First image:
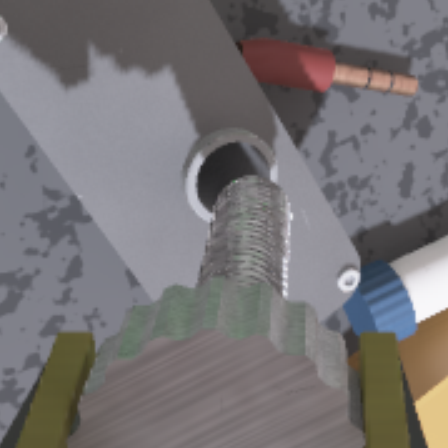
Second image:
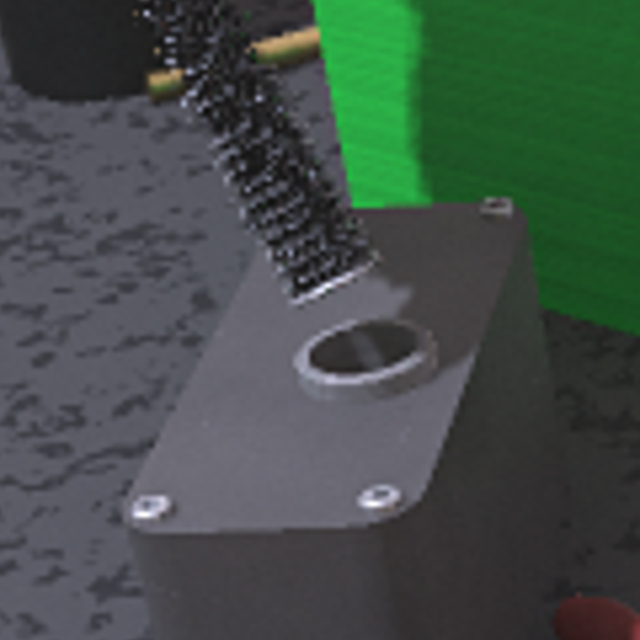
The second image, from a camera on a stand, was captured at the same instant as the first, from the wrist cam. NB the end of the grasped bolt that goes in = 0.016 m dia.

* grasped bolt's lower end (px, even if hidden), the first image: [253, 210]
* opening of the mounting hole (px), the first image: [233, 180]
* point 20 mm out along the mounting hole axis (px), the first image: [270, 213]
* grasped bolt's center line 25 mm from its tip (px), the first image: [245, 263]
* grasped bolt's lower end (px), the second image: [337, 284]
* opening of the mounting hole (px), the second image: [364, 348]
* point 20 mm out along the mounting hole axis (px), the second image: [340, 227]
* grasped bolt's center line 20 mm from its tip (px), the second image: [271, 162]
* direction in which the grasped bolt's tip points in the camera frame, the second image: [0.45, 0.85, 0.29]
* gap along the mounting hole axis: 11.8 mm
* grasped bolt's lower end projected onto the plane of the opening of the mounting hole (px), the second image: [351, 355]
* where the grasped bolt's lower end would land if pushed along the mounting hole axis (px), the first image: [232, 190]
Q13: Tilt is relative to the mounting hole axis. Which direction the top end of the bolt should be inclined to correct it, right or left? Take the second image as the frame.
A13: It should be inclined to the right.
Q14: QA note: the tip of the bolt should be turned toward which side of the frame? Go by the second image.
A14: Left
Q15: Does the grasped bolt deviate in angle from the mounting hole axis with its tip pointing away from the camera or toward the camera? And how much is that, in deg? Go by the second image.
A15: toward, 19°
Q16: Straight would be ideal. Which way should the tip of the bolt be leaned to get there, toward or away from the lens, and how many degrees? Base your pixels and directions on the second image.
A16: Away from the lens, 19°
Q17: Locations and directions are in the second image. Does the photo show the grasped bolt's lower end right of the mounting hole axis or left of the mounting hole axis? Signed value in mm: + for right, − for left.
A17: -2.0
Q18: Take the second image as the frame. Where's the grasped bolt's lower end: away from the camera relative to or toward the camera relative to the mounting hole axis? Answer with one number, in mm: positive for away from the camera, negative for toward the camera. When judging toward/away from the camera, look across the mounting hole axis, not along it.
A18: -1.4
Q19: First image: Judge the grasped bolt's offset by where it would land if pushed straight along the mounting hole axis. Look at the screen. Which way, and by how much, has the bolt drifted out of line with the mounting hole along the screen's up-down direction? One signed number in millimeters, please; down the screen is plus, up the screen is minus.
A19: +2.5 mm
